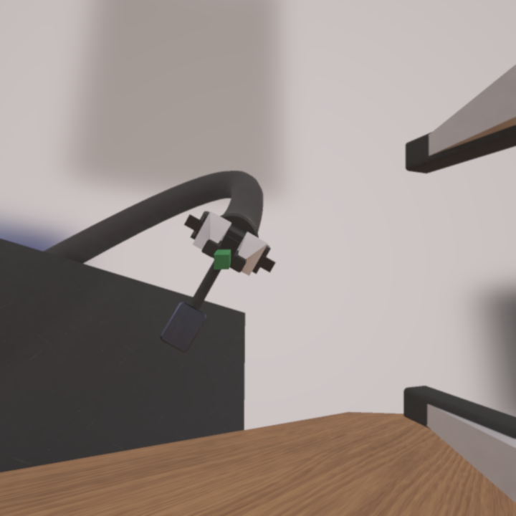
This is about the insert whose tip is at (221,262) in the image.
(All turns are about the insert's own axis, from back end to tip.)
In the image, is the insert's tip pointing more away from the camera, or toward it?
Toward
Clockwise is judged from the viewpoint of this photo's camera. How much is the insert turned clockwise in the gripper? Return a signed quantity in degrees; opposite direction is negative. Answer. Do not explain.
-29
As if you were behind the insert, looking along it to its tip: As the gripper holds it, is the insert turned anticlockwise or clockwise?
Clockwise
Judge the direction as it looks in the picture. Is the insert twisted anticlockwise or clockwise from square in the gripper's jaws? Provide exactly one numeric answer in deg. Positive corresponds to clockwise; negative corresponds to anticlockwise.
-29
